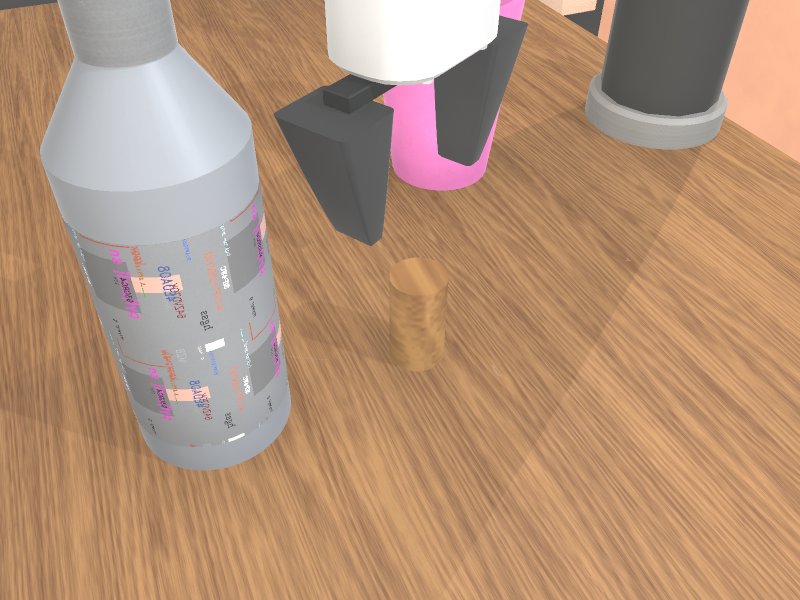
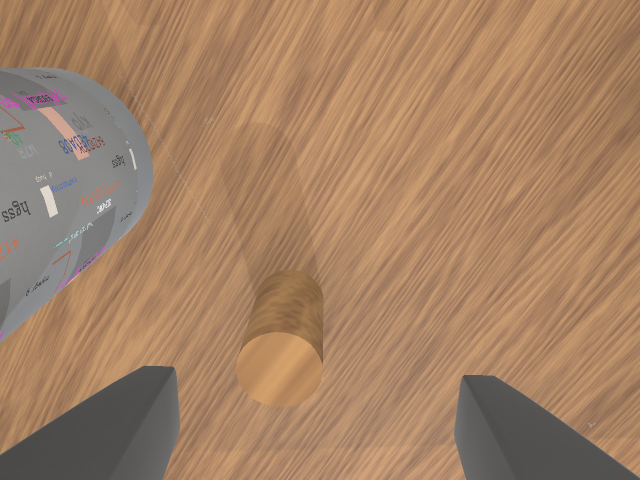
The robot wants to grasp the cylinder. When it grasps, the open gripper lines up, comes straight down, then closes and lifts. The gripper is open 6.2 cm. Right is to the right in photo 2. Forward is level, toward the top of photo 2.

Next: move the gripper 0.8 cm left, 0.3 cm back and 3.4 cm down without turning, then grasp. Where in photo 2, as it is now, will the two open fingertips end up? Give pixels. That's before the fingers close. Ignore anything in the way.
[184, 333] and [401, 339]

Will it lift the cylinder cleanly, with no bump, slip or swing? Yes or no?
Yes

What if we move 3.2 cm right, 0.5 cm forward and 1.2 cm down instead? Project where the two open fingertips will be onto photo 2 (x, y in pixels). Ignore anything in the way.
[323, 351] and [582, 358]
